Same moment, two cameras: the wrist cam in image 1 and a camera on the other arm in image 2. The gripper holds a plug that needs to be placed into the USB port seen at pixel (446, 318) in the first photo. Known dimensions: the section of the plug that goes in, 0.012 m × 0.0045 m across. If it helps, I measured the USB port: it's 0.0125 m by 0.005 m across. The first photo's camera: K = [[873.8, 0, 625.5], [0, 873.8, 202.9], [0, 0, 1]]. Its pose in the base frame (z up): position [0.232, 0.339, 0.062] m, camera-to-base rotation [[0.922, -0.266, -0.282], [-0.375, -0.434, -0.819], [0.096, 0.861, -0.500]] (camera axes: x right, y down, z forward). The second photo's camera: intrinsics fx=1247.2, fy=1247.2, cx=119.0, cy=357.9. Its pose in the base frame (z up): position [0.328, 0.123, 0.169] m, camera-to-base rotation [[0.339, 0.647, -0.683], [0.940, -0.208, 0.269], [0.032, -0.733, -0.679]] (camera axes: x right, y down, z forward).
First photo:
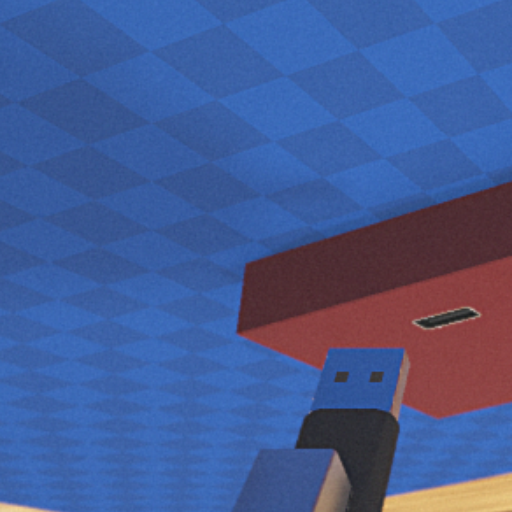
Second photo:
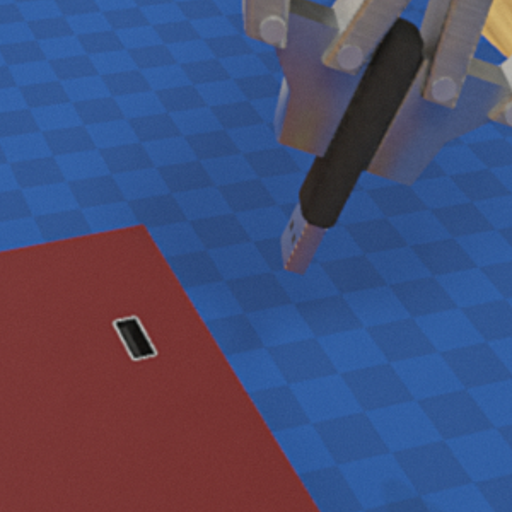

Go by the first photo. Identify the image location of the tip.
(370, 355)
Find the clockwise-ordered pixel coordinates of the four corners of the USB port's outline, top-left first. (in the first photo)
(413, 321), (467, 306), (480, 315), (427, 329)
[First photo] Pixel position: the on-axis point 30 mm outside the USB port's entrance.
(445, 470)
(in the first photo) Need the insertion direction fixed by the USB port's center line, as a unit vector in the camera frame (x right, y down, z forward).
[-0.10, -0.86, 0.50]
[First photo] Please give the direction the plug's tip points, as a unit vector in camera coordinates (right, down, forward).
[0.00, -0.69, 0.73]
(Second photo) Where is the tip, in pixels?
(291, 257)
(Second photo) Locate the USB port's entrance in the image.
(134, 338)
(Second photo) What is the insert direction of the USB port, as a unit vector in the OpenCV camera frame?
[-0.03, 0.73, 0.68]
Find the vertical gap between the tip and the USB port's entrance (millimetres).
19.0 mm
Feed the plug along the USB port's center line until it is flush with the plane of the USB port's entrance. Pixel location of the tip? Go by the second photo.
(280, 326)
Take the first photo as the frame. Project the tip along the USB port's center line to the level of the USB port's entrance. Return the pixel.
(375, 248)
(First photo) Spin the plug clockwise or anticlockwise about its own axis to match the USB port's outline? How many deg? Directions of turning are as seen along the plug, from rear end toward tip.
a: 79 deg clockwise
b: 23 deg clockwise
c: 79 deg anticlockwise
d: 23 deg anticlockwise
d
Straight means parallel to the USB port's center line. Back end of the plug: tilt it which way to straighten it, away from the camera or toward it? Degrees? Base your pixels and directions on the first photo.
Away from the camera, 15°
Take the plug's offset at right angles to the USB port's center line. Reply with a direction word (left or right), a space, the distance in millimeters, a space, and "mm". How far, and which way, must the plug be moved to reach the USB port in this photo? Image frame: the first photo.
right 13.0 mm
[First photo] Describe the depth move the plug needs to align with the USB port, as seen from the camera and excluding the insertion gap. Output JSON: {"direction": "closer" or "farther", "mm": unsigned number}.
{"direction": "farther", "mm": 29.6}
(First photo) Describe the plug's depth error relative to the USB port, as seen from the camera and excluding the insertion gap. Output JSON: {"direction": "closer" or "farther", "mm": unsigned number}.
{"direction": "closer", "mm": 29.6}
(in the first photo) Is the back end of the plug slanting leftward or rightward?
It slants leftward.
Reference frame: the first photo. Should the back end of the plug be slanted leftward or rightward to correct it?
It should be slanted rightward.
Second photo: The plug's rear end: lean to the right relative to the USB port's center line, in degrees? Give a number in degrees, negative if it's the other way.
16
